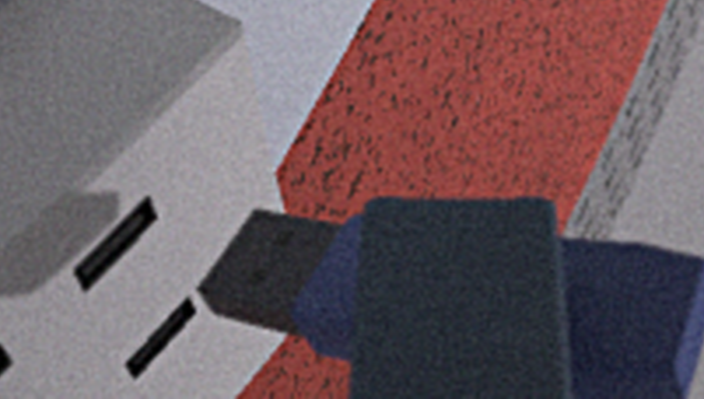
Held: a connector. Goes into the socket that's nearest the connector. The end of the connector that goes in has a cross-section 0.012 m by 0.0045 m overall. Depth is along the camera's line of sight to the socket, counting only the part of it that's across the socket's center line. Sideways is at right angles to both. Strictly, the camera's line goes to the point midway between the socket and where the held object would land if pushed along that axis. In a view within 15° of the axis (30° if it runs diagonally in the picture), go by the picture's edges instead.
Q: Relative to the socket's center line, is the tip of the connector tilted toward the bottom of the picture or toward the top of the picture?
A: down
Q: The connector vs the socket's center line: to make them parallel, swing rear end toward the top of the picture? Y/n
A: no
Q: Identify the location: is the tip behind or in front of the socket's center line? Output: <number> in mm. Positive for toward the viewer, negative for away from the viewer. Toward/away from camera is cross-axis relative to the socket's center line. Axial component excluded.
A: -1
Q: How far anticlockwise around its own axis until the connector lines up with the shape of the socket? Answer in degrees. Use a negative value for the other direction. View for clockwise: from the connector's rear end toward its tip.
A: +2
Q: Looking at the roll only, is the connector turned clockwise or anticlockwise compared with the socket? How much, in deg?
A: clockwise, 2 degrees
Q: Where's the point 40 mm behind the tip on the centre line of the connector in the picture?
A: [618, 322]
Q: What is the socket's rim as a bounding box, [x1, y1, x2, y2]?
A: [71, 193, 158, 294]
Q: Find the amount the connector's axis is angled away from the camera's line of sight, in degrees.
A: 53 degrees
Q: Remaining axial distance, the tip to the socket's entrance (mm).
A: 12 mm
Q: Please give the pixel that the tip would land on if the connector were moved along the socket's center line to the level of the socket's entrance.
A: [143, 207]
